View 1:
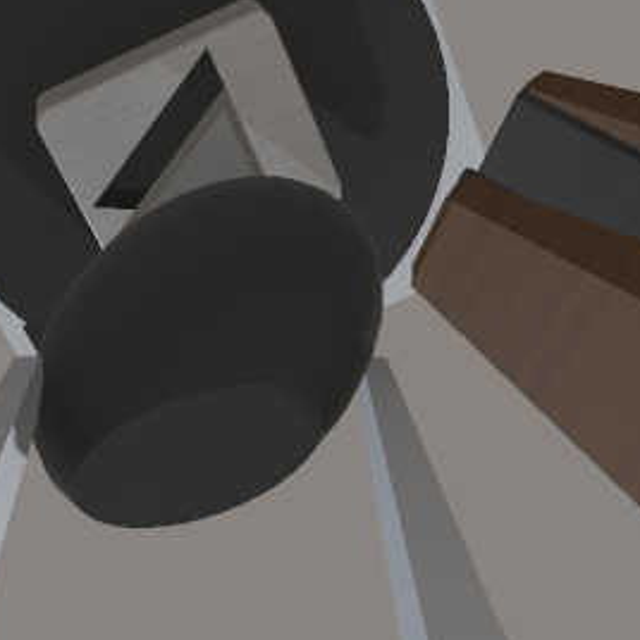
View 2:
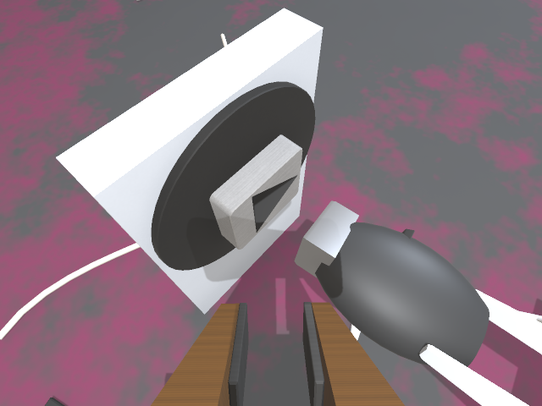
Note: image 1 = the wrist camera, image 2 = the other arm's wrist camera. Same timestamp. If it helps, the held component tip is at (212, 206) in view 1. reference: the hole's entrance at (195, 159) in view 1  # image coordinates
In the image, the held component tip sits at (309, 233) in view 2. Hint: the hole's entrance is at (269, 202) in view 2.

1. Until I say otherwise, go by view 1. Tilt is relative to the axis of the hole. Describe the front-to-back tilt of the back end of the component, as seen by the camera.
Leaning toward the camera

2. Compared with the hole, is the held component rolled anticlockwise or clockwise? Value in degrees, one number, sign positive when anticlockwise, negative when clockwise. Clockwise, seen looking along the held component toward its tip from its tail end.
1

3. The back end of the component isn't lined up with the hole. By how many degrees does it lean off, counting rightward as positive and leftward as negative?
-8°

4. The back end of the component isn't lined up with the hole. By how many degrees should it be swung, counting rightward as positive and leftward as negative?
+8°

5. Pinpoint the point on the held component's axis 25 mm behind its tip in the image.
(208, 273)

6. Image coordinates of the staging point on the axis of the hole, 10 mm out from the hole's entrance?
(203, 179)

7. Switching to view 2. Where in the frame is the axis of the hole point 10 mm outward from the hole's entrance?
(287, 216)

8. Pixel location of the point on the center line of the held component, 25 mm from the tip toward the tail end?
(365, 267)

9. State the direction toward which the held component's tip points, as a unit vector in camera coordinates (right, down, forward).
[-0.83, -0.52, 0.22]

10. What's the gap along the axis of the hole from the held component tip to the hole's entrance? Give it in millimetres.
22 mm

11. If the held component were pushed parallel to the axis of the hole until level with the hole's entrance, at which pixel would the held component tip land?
(269, 201)

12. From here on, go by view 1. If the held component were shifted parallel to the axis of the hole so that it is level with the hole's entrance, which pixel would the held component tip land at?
(194, 160)
